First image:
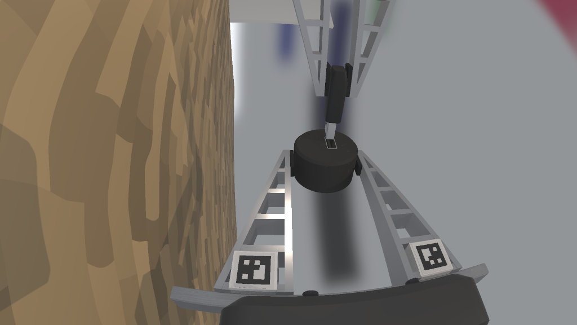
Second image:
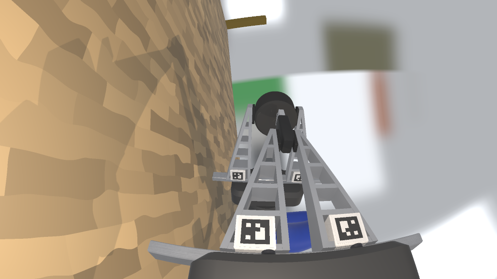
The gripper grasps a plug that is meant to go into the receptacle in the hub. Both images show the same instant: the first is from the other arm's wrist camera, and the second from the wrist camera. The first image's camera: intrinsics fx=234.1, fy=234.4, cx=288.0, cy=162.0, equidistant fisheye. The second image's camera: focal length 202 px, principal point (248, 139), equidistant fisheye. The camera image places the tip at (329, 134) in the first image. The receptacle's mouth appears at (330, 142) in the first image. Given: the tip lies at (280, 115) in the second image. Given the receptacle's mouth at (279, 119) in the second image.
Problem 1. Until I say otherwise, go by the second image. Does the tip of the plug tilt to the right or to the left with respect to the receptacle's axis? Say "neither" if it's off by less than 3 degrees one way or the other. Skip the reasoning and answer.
neither

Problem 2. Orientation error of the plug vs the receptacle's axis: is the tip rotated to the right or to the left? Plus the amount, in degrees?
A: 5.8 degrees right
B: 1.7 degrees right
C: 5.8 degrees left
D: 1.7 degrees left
D

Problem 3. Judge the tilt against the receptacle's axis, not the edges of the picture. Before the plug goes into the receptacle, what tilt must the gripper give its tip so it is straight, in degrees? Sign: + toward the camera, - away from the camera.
-2.4°

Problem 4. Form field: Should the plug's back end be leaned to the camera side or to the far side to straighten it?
The back end should be leaned 2.4° to the camera side.

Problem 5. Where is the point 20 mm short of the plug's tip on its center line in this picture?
(283, 128)

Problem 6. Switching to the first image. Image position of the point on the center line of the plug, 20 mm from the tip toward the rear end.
(333, 104)

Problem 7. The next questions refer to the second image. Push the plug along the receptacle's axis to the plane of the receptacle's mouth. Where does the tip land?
(279, 113)

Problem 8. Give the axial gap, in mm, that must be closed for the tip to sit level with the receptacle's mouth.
2.6 mm

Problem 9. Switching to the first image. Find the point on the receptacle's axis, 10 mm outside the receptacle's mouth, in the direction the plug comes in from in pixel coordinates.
(332, 128)

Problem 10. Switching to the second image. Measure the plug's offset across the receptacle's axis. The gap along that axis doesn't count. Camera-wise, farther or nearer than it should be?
Nearer

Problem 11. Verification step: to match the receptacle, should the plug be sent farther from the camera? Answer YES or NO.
YES

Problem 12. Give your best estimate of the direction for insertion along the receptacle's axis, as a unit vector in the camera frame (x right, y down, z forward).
[0.04, -0.60, 0.80]

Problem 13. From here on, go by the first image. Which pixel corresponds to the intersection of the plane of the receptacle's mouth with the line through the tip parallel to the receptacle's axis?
(328, 137)

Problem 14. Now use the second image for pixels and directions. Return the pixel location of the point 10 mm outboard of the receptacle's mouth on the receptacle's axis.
(280, 125)
